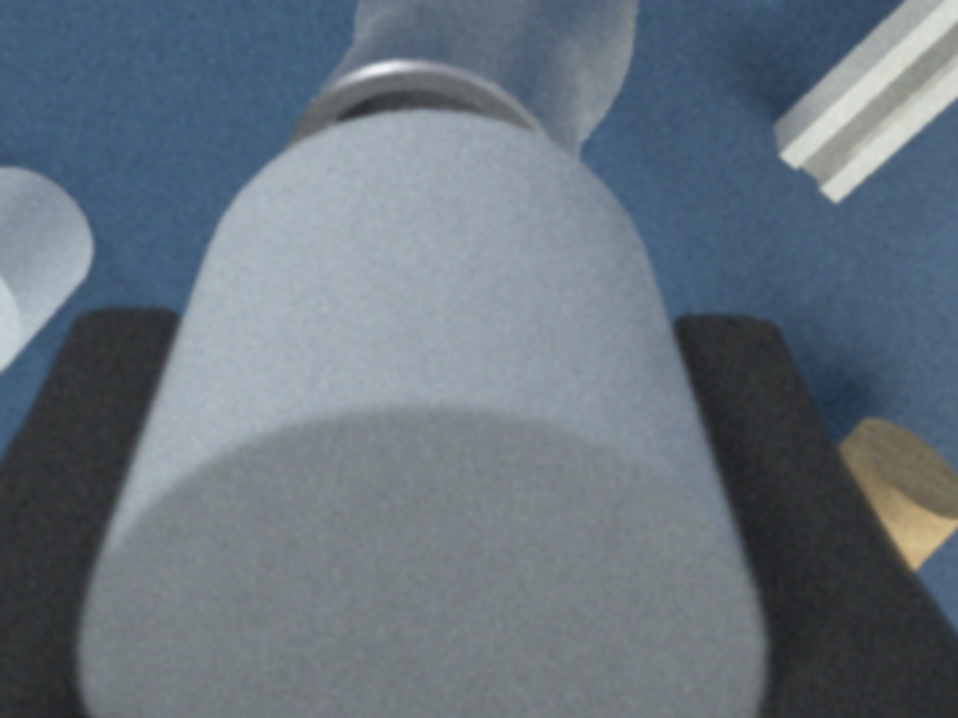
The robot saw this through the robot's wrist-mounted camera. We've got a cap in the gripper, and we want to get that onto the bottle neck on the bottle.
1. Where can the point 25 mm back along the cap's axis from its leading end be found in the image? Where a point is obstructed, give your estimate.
[422, 678]

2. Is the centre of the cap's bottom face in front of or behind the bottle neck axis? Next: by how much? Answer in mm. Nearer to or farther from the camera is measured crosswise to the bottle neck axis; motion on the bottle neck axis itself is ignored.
in front, 1.0 mm

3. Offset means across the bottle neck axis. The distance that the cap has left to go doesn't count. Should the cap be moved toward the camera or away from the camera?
away from the camera

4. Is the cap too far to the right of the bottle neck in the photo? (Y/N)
Y

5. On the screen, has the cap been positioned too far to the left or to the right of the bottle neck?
It has been positioned too far to the right.

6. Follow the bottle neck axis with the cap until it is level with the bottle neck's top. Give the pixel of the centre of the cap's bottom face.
[465, 205]

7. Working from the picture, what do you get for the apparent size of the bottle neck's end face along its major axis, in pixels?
293 px

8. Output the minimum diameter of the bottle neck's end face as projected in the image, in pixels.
257 px

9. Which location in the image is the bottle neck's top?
[420, 202]

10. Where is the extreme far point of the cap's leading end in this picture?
[360, 487]

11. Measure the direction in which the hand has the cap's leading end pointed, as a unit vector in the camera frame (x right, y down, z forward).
[0.00, -0.42, 0.91]

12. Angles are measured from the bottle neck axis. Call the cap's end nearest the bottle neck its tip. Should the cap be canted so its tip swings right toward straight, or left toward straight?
Right

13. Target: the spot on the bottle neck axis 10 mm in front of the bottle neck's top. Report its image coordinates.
[388, 276]

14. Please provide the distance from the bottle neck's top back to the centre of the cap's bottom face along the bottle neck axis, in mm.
14.0 mm

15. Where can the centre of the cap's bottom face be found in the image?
[426, 317]
